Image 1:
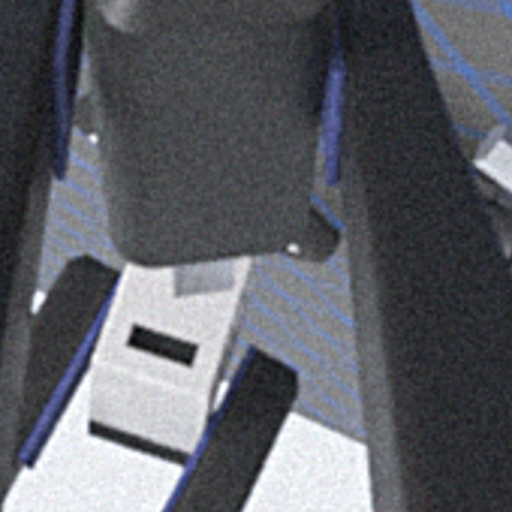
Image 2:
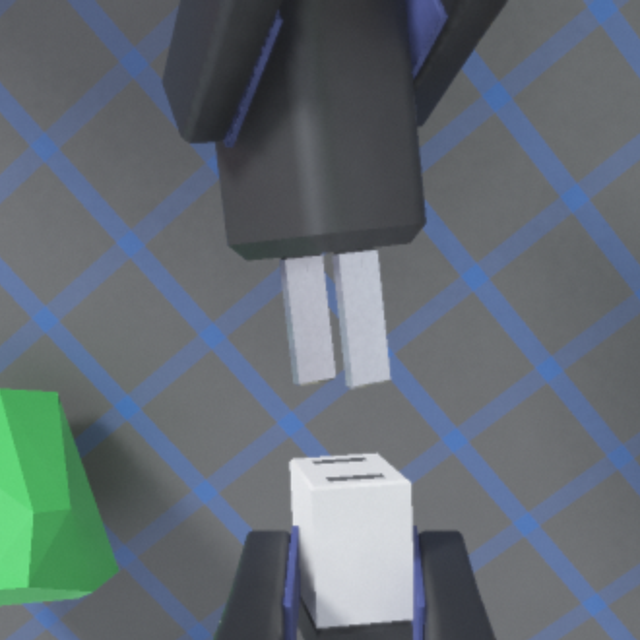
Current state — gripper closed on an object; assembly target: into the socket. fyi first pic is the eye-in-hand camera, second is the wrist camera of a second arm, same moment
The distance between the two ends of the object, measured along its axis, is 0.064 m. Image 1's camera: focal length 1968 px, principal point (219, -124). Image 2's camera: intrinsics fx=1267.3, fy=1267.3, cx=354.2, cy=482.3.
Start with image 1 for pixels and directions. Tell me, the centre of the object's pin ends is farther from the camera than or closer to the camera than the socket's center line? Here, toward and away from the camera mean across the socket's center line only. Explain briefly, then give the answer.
Image 1: leading end at (193, 233), socket at (180, 292)
Image 2: leading end at (341, 384), socket at (347, 468)
Let g be the gap along the axis, d the offset away from image 1's camera, and s the offset to the right in image 1
s ≈ 0.3 mm
In image 1 it looks 6.2 mm out along the axis: 0.37 g + 0.93 d = 6.2
In image 2 it looks 11.7 mm out along the axis: 0.98 g + 0.18 d + 0.06 s = 11.7
Solving: g = 11.5 mm, d = 2.1 mm
Final answer: Farther
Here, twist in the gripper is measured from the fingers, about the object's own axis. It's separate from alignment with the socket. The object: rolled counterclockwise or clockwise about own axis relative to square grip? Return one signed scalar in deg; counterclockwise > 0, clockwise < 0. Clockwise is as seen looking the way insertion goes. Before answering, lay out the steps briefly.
Across its leading end, its midline runs from (164, 237) to (223, 229)
Square in the fingers, that would run from (163, 232) to (223, 234)
So it's rolled about 10° counterclockwise
Final answer: +10
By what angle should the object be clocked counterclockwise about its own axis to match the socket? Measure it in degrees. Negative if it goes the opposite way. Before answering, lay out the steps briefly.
Across its leading end, its midline runs from (164, 237) to (223, 229)
Matched to the socket, that would run from (165, 224) to (222, 241)
So it's rolled about 26° counterclockwise
Final answer: -26
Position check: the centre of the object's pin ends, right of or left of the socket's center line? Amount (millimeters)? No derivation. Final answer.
Right, 0.3 mm
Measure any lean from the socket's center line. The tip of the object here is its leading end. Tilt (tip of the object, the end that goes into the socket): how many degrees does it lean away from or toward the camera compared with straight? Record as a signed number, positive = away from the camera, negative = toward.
-2°
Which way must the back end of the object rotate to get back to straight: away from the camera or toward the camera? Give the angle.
Toward the camera, 2°
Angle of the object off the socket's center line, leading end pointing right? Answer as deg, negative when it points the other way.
+4
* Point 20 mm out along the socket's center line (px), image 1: (192, 219)
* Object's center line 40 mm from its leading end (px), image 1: (198, 35)
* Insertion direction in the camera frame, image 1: [-0.08, 0.55, 0.83]
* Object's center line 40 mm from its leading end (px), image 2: (308, 83)
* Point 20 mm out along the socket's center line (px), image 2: (341, 323)
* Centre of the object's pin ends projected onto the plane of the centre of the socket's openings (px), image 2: (344, 466)
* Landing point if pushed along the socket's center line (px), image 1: (187, 274)
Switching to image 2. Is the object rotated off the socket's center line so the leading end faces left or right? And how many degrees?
Right, 4°
